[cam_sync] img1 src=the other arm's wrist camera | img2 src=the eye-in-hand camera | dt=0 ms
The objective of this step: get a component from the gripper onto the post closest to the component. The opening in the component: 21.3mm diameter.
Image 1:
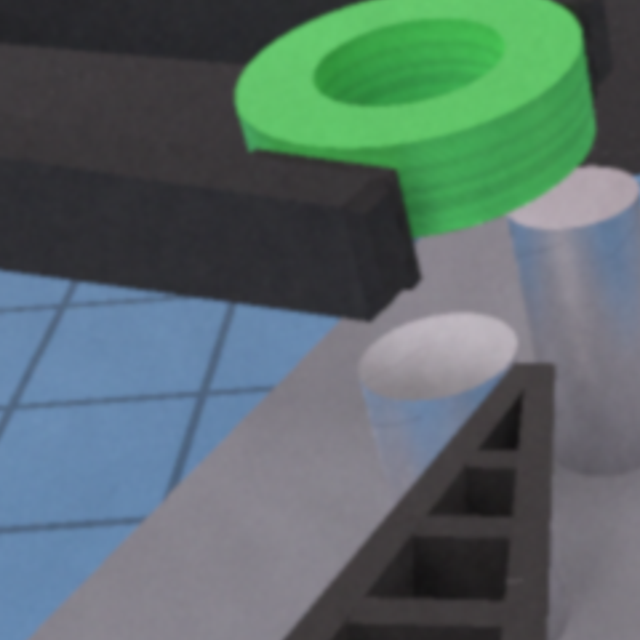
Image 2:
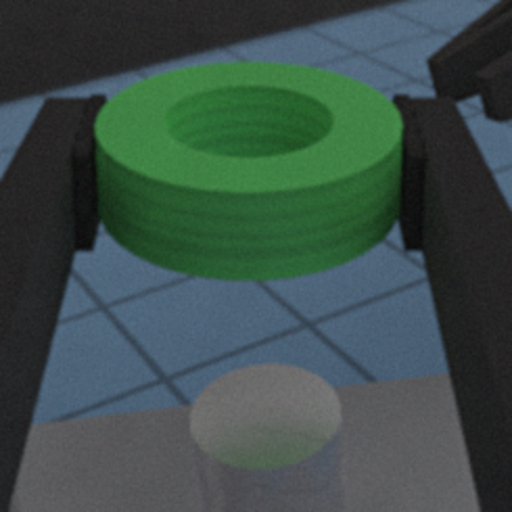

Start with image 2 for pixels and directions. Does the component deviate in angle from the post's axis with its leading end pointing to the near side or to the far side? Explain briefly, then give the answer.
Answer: Leading end at (249,201)
10 mm back along its center line: (249,128)
If it were straight, that would be at (242,130)
The difference has a component of 1.8 px to the far side
At about 3.78 px/mm, that's 1.8 / 3.78 = 0.5 mm
Its rear end leans asin(0.5 / 10) = 3° that way, so its leading end points to the near side
So: near side

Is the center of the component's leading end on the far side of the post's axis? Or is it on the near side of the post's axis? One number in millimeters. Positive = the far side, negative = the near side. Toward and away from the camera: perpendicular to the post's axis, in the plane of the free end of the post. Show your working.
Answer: Image 2: leading end at (249,201), post at (265,413)
Image 1: leading end at (428,149), post at (437,355)
Let g be the gap along the axis, d the offset away from image 2's camera, and s the offset to the right in image 2
s ≈ 0.4 mm
In image 2 it looks 25.2 mm out along the axis: 0.77 g + 0.64 d = 25.2
In image 1 it looks 22.9 mm out along the axis: 0.86 g - 0.29 d - 0.41 s = 22.9
Solving: g = 28.5 mm, d = 5.1 mm
So: 5.1

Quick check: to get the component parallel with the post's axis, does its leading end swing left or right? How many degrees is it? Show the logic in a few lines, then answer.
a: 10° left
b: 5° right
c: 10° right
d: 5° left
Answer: Leading end at (249,201)
10 mm back along its center line: (249,128)
If it were straight, that would be at (242,130)
The difference has a component of 6.2 px right
At about 7.99 px/mm, that's 6.2 / 7.99 = 0.8 mm
Its rear end leans asin(0.8 / 10) = 5° that way, so its leading end points left
So: b

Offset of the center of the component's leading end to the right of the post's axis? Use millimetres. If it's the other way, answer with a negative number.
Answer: 0.4
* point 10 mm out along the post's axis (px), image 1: (421,284)
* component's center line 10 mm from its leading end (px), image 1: (411,70)
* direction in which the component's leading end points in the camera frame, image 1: [0.13, 0.84, 0.52]
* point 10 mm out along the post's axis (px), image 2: (259,349)
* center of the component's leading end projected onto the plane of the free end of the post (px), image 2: (265,386)
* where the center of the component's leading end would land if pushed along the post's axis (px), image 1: (473,361)
